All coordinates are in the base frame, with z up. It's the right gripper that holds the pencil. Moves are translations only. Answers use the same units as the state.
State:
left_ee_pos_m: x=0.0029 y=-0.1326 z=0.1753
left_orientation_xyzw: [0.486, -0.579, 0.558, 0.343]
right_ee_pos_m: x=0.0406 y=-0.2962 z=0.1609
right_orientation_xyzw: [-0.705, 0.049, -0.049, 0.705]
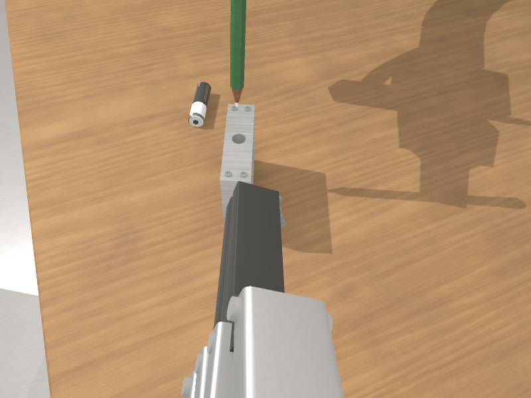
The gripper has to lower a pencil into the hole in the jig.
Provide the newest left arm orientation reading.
[0.486, -0.579, 0.558, 0.343]
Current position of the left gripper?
x=0.0029 y=-0.1326 z=0.1753
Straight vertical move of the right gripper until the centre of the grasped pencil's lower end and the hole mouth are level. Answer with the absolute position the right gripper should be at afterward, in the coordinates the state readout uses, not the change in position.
x=0.0406 y=-0.2962 z=0.1497
